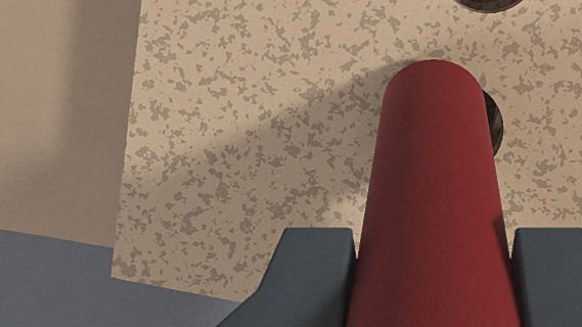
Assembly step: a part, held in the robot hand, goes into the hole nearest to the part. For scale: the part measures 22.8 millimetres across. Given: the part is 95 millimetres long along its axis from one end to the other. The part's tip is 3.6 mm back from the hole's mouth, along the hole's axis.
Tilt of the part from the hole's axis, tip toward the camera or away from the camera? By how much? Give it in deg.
Toward, 13°
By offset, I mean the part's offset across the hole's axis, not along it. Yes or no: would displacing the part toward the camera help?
No
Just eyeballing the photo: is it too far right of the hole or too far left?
It's too far left.
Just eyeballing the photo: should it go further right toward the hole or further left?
It should go further right.
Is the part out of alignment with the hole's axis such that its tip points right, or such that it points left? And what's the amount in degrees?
Left, 2°
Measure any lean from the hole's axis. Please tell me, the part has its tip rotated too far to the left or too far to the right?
Too far to the left.
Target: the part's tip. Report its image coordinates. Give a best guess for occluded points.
(433, 105)
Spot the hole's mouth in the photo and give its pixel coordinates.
(453, 129)
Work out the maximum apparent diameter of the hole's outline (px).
101 px
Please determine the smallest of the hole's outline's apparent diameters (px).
96 px
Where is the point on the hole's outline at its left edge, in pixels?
(403, 127)
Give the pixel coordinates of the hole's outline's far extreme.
(451, 177)
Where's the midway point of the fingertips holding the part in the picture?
(433, 264)
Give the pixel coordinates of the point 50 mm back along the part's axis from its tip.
(433, 266)
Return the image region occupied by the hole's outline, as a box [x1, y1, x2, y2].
[403, 80, 503, 176]
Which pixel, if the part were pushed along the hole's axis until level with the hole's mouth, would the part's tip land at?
(434, 101)
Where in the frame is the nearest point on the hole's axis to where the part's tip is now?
(453, 134)
